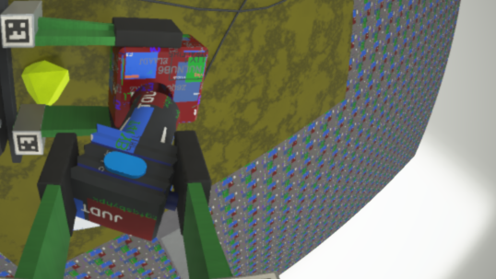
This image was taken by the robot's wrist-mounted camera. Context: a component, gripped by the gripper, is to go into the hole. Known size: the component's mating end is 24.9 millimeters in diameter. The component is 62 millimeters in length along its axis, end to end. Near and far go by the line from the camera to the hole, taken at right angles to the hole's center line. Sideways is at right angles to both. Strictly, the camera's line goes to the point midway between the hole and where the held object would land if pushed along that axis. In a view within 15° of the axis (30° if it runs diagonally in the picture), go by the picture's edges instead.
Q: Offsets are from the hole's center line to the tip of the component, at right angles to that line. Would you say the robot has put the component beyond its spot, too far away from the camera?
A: No

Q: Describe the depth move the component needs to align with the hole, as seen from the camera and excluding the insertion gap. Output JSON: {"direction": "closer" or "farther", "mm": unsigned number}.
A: {"direction": "farther", "mm": 5.5}

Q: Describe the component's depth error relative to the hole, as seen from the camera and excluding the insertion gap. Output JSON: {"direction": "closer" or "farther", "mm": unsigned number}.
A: {"direction": "closer", "mm": 5.5}

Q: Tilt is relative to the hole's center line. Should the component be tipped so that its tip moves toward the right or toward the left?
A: Its tip should move toward the left.

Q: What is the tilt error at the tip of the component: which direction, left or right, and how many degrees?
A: Right, 33°
